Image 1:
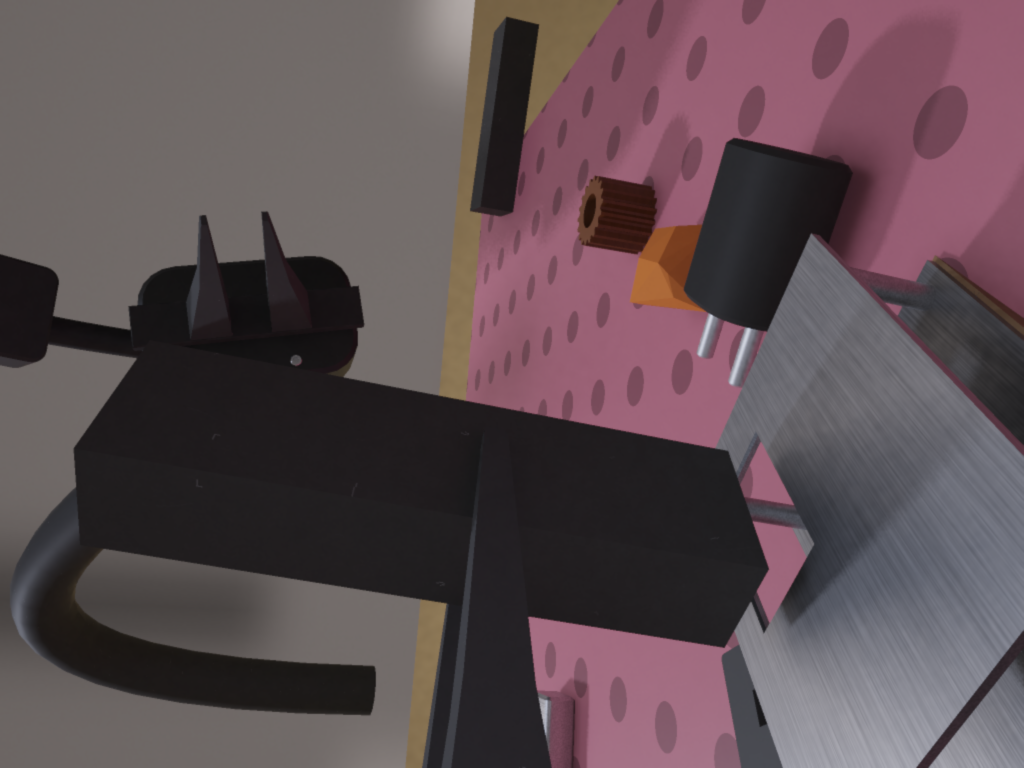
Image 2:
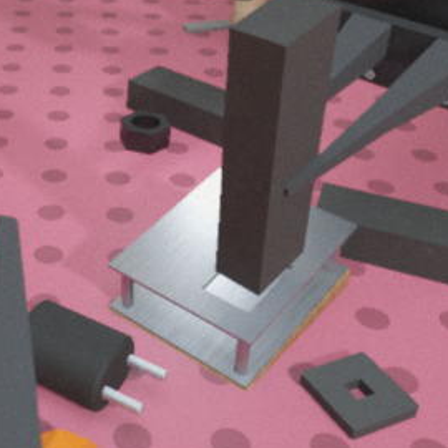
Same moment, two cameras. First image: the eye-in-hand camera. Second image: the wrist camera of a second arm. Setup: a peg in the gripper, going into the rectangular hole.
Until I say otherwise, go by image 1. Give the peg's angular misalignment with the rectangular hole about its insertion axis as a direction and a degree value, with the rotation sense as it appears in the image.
clockwise 2.7 deg

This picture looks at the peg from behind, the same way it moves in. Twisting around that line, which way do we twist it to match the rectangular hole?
Counterclockwise.

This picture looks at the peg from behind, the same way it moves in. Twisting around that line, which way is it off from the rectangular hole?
Clockwise.

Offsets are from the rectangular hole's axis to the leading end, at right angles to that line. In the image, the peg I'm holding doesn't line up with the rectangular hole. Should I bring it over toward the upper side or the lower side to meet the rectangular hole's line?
upper

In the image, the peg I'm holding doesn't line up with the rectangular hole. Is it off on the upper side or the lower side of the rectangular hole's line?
lower

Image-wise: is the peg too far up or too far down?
Too far down

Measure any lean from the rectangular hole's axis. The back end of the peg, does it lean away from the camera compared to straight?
Yes

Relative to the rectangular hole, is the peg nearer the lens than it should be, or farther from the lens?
Nearer

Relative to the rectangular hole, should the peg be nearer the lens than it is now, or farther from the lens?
Farther

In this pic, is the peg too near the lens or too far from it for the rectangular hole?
Too near
